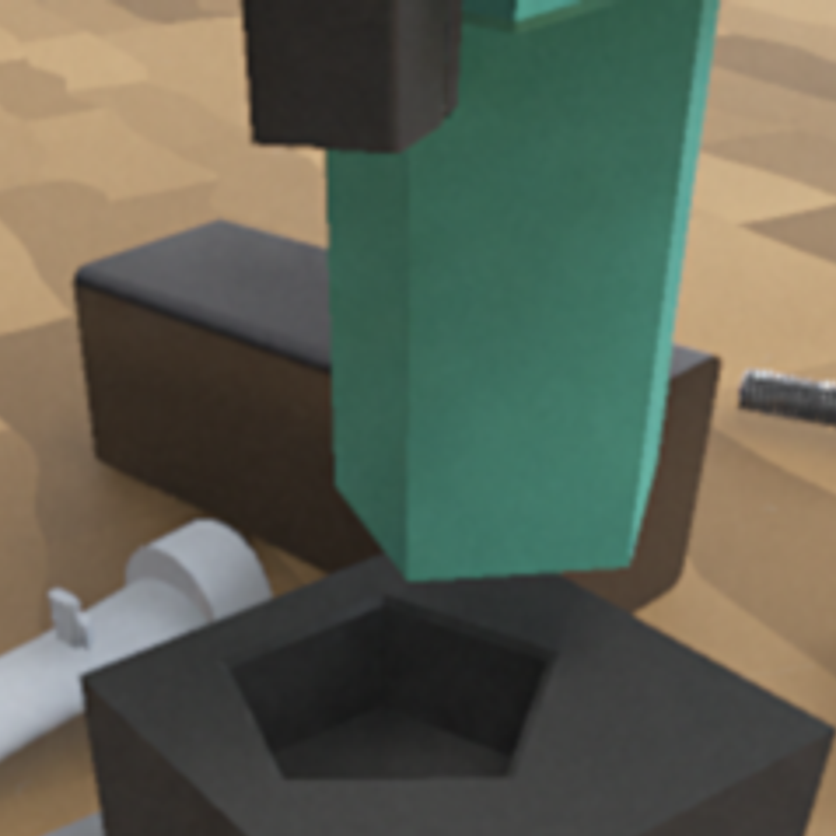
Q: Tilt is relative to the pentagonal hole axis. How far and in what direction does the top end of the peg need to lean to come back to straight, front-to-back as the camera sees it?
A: 3° away from the camera
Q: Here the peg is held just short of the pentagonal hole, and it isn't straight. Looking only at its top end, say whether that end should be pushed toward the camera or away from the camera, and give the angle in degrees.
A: Away from the camera, 3°
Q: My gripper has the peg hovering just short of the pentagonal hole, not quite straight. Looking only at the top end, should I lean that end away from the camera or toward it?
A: Away from the camera.
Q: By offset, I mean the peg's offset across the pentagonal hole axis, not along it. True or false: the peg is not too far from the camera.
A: False
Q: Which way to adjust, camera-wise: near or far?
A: Near.
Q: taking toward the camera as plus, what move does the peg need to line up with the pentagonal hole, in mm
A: +14 mm
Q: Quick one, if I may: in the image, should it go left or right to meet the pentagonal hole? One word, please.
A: left
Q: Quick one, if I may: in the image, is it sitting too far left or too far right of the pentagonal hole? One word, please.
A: right
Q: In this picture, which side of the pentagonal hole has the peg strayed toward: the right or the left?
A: It has strayed toward the right.
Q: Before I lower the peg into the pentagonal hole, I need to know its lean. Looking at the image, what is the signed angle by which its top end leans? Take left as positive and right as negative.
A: 2°
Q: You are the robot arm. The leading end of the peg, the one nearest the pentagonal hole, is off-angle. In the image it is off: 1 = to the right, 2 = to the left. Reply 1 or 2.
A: 1
